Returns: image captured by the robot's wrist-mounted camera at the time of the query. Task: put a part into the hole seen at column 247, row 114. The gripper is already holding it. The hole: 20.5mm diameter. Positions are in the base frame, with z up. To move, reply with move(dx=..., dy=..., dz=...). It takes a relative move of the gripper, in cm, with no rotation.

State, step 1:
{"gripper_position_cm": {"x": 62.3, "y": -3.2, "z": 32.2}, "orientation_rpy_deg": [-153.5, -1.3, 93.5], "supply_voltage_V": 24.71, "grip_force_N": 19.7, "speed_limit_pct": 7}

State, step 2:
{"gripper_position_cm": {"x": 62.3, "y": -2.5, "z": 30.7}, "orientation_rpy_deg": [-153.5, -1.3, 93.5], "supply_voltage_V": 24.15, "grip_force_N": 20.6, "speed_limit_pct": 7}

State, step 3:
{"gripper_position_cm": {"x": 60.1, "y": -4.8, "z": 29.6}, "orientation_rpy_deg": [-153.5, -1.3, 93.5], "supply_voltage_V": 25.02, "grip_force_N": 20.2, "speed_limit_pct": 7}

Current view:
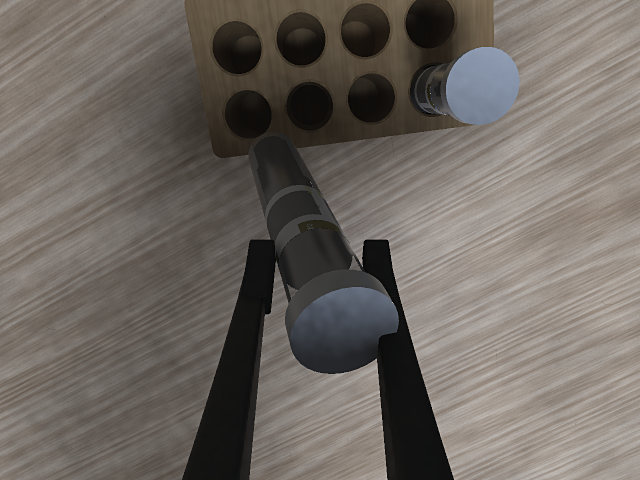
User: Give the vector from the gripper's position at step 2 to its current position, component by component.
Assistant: {"x": -2.2, "y": -2.3, "z": -1.1}

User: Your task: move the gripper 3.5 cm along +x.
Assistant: move(dx=3.5, dy=0.0, dz=0.0)
